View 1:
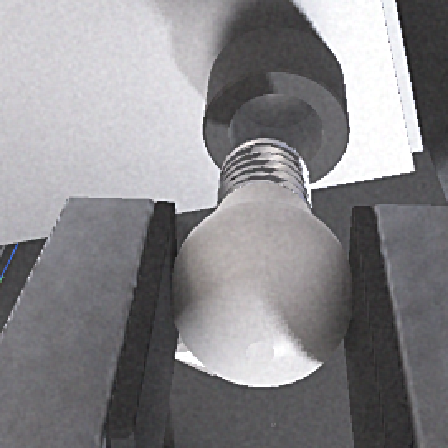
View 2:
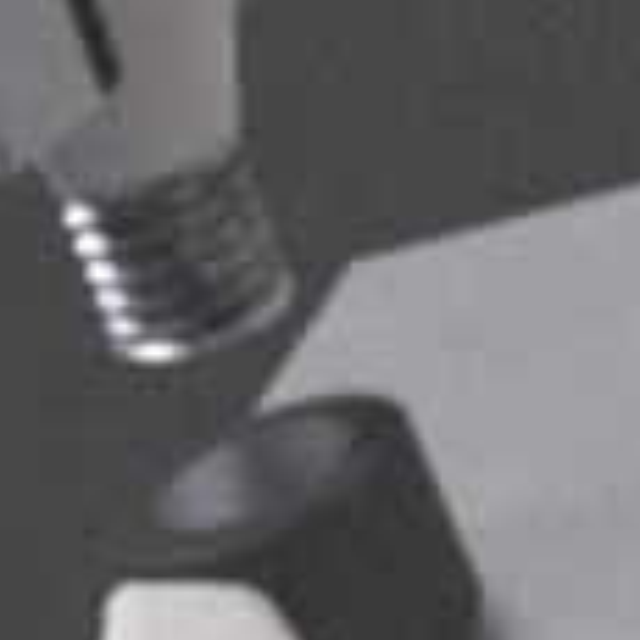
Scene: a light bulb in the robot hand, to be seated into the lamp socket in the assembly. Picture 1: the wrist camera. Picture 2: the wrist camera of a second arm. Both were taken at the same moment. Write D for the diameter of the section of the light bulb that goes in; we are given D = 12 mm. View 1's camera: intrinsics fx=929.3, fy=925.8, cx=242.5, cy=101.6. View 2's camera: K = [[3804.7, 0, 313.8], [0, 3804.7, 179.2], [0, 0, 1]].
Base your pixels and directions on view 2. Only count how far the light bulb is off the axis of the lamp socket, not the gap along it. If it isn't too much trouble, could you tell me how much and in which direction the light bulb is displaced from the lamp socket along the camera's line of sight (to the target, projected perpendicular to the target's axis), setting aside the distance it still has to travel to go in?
1.1 mm away from the camera
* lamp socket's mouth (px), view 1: [276, 134]
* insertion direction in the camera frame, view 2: [0.38, 0.88, 0.28]
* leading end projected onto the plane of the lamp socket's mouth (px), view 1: [265, 133]
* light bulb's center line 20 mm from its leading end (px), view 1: [262, 265]
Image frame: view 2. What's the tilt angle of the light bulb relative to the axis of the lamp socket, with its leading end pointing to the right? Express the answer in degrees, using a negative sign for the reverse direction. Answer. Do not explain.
-4
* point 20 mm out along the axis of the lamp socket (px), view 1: [275, 223]
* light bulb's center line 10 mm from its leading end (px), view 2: [153, 177]
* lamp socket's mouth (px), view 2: [253, 472]
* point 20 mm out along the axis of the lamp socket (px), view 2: [128, 191]
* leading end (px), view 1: [264, 175]
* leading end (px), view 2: [204, 320]
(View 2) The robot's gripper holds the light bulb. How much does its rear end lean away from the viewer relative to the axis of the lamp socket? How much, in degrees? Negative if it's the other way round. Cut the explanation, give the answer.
-4
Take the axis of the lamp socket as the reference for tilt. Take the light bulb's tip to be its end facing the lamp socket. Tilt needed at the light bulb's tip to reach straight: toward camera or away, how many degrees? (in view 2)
Toward, 4°
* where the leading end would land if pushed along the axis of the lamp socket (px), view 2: [265, 459]
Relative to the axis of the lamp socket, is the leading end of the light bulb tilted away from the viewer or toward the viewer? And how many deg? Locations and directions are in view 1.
6° away
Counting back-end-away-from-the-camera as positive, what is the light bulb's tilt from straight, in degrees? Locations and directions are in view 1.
-6 degrees
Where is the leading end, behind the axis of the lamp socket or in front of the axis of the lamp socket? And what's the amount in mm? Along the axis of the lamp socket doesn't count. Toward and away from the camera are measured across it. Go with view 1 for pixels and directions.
0.0 mm
